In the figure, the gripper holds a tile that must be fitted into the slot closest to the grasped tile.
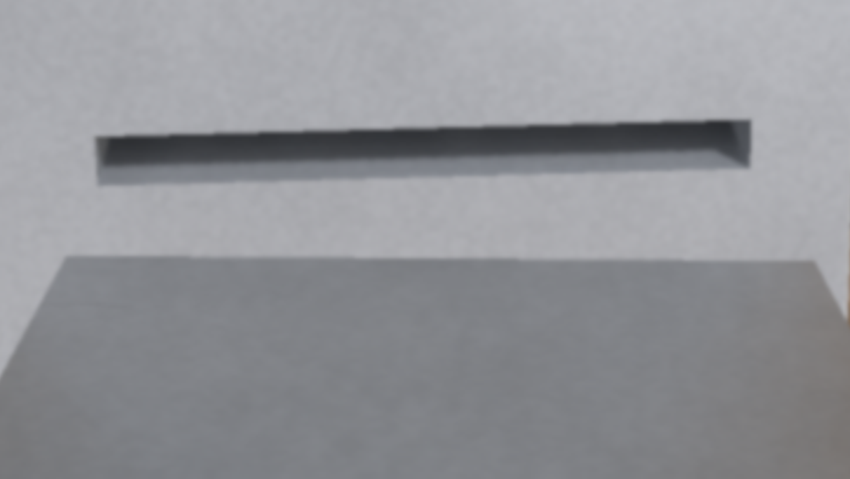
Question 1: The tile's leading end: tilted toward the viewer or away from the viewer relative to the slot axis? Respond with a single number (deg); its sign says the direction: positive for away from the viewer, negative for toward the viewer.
10

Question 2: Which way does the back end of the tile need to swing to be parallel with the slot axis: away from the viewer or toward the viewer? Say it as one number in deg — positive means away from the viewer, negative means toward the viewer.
10

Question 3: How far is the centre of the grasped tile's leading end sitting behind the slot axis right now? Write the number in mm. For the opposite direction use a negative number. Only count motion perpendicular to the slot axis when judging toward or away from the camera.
-1

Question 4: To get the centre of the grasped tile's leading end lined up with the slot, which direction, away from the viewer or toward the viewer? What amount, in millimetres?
1 mm away

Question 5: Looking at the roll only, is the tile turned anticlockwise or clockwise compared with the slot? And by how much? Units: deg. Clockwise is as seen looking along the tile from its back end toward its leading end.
1° clockwise

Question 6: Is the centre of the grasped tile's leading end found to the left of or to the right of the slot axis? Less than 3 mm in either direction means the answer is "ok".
ok
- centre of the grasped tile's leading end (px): [439, 280]
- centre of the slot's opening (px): [424, 152]
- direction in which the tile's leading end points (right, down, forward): [0.02, -0.11, 0.99]
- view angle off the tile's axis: 19°
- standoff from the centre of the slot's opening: 22 mm
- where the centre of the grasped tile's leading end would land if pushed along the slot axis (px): [426, 135]
